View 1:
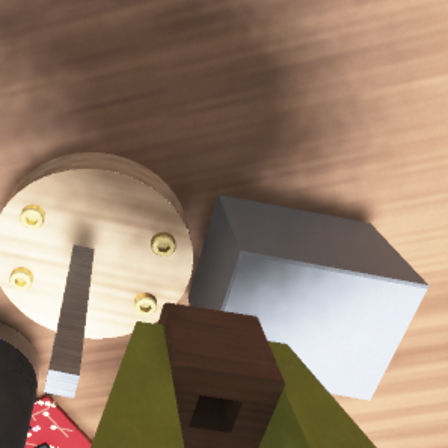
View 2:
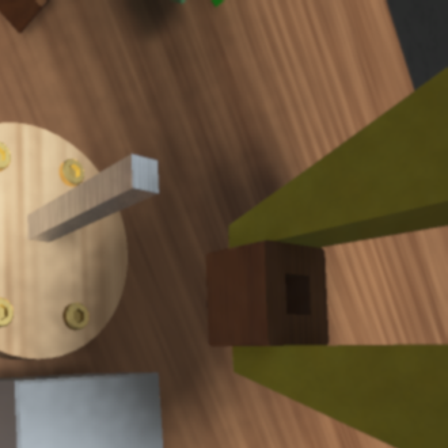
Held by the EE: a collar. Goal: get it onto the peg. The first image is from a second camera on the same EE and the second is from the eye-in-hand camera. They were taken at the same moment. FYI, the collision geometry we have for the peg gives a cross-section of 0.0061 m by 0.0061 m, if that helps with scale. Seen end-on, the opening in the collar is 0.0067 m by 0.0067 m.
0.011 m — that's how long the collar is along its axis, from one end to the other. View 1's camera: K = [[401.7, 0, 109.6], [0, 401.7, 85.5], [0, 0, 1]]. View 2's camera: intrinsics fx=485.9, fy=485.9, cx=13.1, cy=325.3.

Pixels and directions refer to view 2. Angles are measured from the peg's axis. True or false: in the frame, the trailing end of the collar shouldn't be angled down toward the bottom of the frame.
True
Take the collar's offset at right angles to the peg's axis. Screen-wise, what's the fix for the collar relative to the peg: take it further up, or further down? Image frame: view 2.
Take it further up on the screen.
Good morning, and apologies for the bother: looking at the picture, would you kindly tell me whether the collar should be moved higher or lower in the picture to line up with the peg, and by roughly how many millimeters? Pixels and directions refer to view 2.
Higher, by 27.0 mm
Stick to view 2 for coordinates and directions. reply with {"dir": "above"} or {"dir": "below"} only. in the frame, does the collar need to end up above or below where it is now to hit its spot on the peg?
{"dir": "above"}
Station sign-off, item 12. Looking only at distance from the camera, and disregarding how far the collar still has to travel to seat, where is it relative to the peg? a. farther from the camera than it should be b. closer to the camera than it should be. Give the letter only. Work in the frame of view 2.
a
